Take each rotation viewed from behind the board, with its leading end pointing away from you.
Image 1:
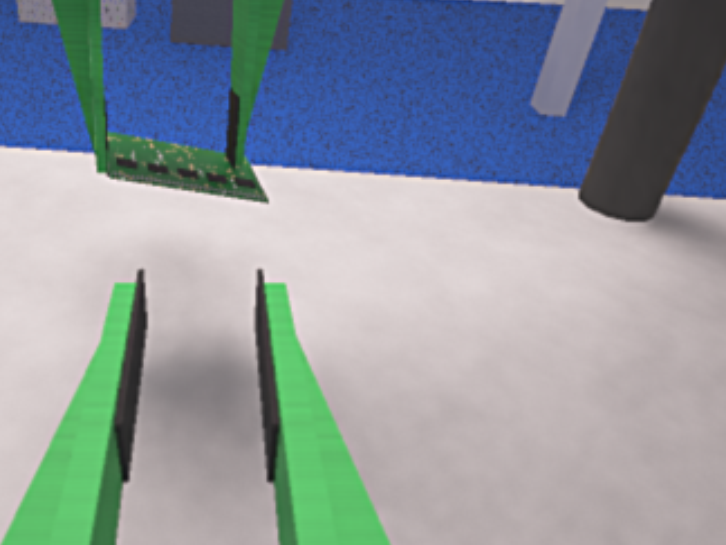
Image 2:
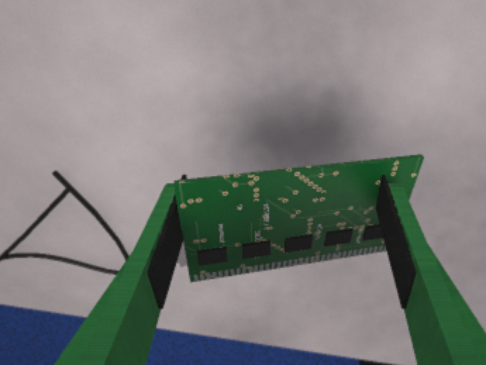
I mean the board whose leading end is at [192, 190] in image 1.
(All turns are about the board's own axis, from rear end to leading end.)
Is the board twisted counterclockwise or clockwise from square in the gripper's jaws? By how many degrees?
counterclockwise, 13°
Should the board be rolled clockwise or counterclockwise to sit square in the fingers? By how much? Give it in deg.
clockwise, 13°
